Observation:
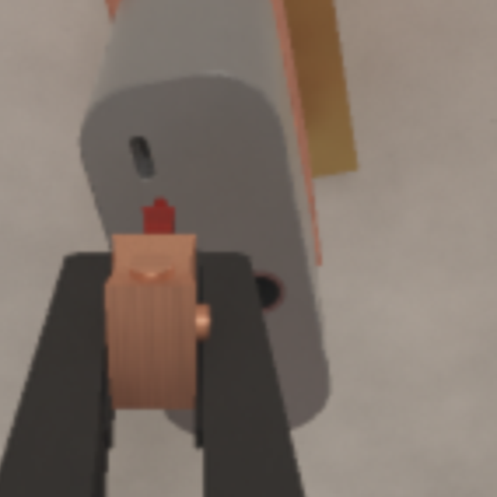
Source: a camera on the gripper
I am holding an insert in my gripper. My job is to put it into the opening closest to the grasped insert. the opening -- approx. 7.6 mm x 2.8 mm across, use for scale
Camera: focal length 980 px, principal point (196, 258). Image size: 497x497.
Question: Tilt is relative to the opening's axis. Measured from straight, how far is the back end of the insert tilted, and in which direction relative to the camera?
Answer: 5°, toward the camera
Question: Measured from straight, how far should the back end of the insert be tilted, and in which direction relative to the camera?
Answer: 5°, away from the camera
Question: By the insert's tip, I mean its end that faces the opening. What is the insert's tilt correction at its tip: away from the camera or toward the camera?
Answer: The tip needs 5° toward the camera.
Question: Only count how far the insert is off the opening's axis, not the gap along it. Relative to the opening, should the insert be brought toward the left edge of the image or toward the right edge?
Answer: It should be brought toward the left edge.
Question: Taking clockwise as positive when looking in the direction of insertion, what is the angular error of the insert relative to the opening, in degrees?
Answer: 12°
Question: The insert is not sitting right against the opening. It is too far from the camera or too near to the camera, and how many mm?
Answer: Too far from the camera, by 4 mm.
